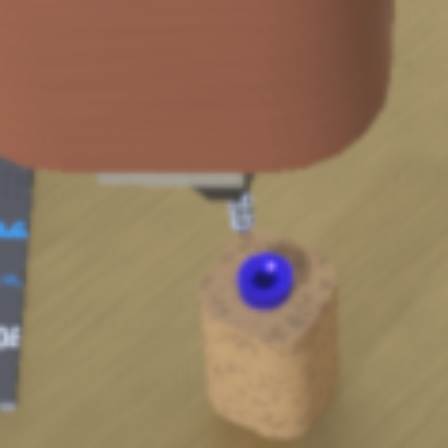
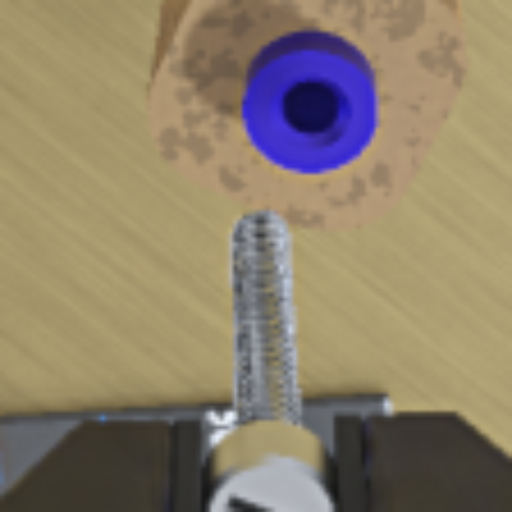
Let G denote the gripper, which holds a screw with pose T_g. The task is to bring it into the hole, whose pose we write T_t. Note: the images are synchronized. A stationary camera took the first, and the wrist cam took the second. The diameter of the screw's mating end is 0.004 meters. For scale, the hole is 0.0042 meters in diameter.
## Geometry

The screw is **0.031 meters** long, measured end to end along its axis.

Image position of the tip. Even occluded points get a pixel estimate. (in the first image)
(243, 223)

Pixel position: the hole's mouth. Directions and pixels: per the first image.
(265, 276)

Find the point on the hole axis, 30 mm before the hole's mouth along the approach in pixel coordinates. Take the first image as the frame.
(258, 177)

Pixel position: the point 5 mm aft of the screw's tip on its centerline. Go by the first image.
(241, 208)

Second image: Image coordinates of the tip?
(260, 233)

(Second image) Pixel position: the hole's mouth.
(310, 112)

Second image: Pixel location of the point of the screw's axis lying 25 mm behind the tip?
(268, 451)

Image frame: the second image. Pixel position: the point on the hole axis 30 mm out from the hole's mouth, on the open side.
(311, 334)

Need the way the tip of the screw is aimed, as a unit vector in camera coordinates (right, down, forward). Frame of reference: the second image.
[0.02, -0.34, 0.94]

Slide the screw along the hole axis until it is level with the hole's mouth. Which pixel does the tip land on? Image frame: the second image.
(262, 158)

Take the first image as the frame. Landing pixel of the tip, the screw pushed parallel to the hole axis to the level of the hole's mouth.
(245, 258)

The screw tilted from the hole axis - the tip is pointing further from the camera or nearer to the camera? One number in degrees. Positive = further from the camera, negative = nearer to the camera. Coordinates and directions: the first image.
+2

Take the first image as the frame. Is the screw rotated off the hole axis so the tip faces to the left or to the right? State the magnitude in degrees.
right, 1 deg

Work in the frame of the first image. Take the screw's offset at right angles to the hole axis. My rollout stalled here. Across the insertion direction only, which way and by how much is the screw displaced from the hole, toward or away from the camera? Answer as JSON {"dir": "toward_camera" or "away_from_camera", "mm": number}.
{"dir": "away_from_camera", "mm": 3.9}

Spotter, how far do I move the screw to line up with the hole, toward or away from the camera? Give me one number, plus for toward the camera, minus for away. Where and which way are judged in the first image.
+3.9 mm

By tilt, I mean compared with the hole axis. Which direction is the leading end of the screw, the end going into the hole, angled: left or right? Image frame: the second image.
left
